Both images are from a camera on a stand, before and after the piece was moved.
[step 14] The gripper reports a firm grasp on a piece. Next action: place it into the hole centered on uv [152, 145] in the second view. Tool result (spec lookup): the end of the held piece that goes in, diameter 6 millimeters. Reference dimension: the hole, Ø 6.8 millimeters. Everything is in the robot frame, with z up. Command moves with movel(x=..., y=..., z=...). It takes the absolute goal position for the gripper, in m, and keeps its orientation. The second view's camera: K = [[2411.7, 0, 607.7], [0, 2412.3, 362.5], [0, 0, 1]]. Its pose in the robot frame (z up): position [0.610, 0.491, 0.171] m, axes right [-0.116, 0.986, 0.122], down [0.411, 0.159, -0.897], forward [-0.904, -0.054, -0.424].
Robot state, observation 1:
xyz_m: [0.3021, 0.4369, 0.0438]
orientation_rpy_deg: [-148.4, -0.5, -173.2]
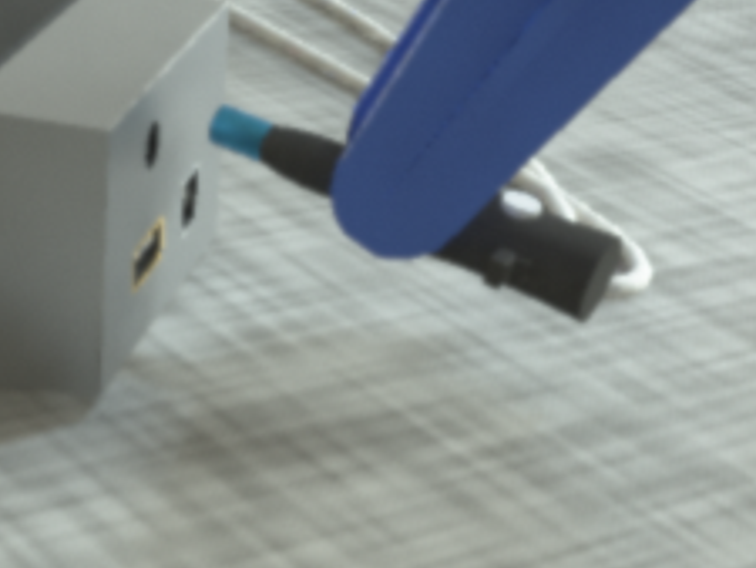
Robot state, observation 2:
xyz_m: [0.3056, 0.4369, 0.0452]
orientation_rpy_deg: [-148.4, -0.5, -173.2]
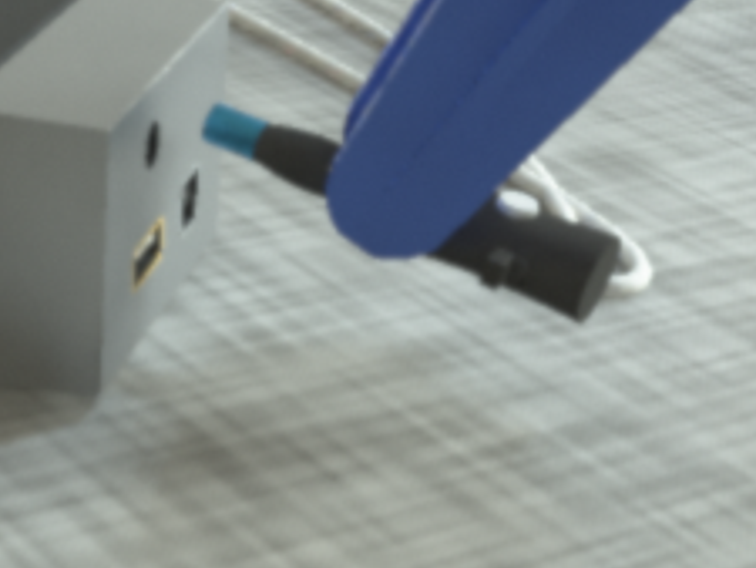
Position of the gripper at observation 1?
[0.3021, 0.4369, 0.0438]
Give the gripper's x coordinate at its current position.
0.3056
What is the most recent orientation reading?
[-148.4, -0.5, -173.2]
